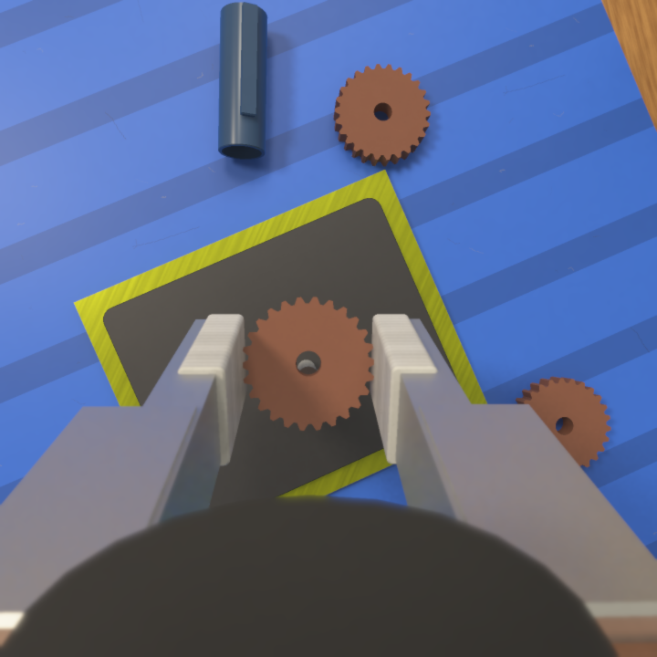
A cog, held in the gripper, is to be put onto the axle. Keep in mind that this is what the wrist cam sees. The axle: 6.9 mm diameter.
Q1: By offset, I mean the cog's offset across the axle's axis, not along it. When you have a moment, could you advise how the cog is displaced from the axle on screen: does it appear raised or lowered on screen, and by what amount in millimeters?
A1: Raised, 5.1 mm
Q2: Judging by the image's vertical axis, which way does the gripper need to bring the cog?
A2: Down
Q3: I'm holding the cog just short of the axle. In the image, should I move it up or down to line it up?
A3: down
